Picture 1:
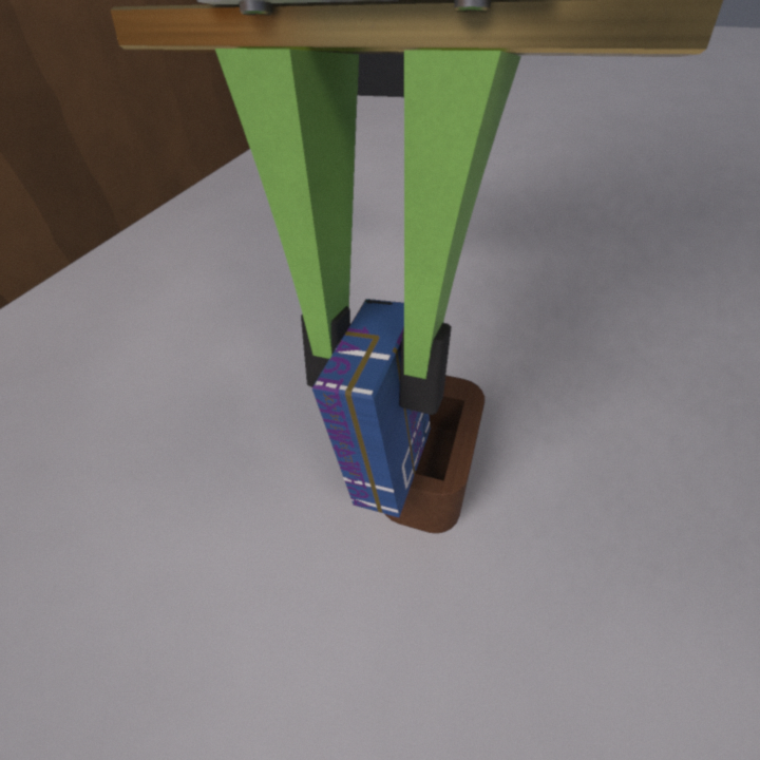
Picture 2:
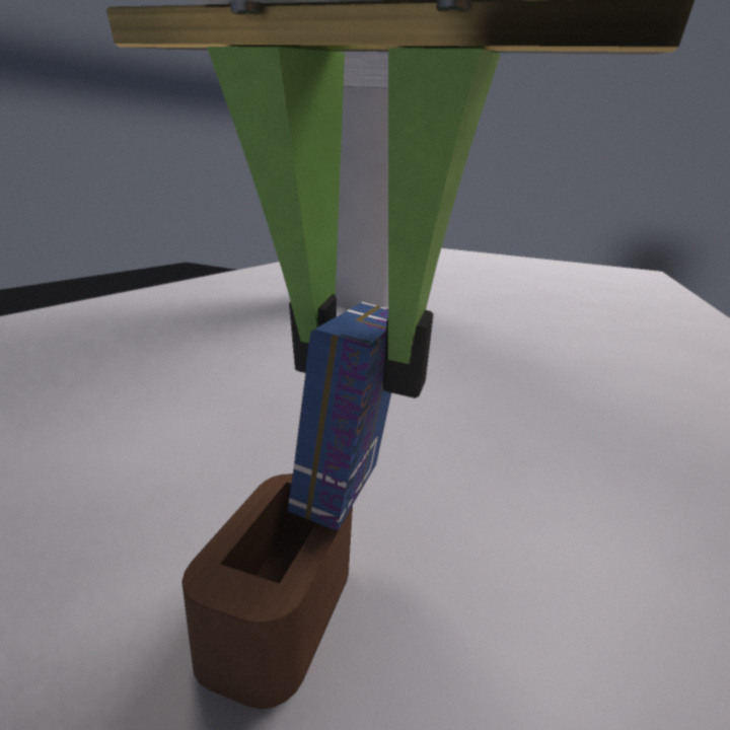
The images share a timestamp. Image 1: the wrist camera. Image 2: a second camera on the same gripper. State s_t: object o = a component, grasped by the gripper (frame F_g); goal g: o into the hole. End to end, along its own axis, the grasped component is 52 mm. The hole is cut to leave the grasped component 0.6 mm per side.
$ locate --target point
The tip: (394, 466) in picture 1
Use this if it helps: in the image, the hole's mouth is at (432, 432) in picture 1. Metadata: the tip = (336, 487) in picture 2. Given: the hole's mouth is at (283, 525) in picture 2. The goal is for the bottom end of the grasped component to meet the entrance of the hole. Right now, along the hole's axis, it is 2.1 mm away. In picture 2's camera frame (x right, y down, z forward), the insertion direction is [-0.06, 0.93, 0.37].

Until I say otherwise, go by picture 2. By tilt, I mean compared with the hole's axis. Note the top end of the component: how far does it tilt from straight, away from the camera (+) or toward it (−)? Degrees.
-2°

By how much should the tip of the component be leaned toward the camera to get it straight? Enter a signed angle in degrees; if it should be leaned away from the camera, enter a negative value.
2°

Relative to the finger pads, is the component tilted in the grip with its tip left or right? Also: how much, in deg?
left, 4 deg

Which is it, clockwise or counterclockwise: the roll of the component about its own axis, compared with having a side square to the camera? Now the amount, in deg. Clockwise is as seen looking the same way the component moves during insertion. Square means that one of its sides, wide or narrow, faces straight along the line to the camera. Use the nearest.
clockwise, 16 deg

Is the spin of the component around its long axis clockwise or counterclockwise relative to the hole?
clockwise

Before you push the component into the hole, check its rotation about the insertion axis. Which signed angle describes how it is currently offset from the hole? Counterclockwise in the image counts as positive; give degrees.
-2°

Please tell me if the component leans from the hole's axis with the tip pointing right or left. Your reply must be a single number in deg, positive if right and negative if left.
-6

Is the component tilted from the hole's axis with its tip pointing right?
no

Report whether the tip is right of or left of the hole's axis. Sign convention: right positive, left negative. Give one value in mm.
14.5

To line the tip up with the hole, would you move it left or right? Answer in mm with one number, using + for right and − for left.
-14.5

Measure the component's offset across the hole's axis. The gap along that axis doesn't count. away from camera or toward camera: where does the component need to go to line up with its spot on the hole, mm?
toward camera, 13.0 mm

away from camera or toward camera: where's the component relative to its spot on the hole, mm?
away from camera, 13.0 mm
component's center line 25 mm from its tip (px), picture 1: (383, 415)
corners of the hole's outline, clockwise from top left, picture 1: (422, 391), (464, 400), (444, 481), (395, 468)
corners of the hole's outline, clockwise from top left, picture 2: (286, 481), (334, 494), (279, 583), (219, 564)
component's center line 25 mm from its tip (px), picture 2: (349, 414)
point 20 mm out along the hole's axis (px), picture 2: (282, 461)
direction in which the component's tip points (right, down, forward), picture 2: [-0.17, 0.91, 0.39]
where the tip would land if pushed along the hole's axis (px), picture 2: (335, 493)
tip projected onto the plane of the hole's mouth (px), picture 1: (394, 469)
